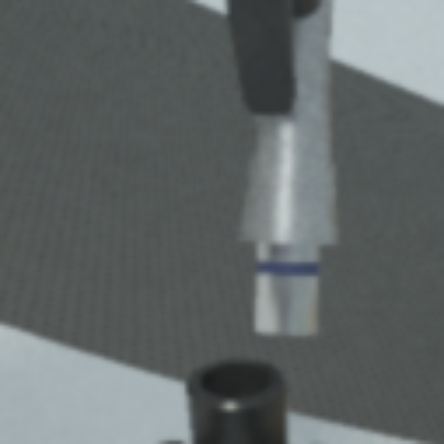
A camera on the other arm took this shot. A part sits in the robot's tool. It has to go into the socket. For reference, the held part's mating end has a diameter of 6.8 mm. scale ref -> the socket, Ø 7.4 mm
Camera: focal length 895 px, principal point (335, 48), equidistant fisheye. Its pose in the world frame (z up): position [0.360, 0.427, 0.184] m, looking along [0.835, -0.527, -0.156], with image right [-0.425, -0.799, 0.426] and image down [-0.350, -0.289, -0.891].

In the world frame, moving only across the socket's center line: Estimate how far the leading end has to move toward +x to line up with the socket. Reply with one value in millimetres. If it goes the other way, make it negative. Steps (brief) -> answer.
Move to the right ≈ -5.6 mm, along [-0.33, -0.84, 0.44]
Move further from the camera ≈ -6.5 mm, along [0.92, -0.39, -0.06]
x: -5.6 × -0.33 + -6.5 × 0.92 = -4.1 mm
Answer: -4.1
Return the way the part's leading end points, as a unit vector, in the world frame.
[-0.51, -0.14, -0.85]
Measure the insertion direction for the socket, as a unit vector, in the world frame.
[-0.22, -0.38, -0.90]
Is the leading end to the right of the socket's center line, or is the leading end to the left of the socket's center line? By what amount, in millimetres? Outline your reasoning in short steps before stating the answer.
Leading end at (286, 332), socket at (235, 380)
Gap along the axis ≈ 2.1 mm
Pushed straight in, it lands at (286, 349)
Its miss has a component of 52.8 px to the right
Scale that way ≈ 9.43 px/mm
Offset = 52.8 / 9.43 = 5.6 mm
Answer: Right, 5.6 mm
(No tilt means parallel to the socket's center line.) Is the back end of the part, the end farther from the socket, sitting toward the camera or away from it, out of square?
Away from it
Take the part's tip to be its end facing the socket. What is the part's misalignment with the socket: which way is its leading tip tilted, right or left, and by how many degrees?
Left, 5 degrees
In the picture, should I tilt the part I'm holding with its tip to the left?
No
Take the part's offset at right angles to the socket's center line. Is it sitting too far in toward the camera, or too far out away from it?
Too far out away from it
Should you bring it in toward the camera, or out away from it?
In toward the camera
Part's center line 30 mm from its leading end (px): (295, 61)
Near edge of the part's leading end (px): (288, 335)
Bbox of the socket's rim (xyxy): [200, 363, 271, 398]
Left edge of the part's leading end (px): (255, 331)
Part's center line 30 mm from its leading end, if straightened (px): (276, 59)
